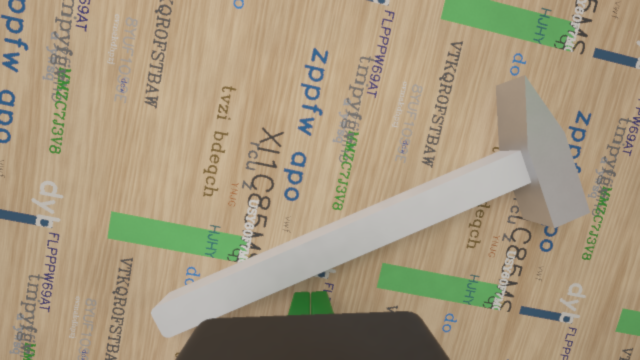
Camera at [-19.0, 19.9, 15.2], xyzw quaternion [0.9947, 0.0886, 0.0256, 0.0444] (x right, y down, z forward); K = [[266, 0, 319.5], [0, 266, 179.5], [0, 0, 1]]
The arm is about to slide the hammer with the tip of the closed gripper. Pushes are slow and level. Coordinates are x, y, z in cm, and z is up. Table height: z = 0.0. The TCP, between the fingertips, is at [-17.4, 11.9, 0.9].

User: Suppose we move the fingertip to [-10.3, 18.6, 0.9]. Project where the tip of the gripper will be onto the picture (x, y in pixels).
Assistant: [457, 205]

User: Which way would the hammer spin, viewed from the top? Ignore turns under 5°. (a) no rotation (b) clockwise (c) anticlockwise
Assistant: b

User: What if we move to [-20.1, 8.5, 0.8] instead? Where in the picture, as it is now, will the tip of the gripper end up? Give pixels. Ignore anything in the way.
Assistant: [253, 348]
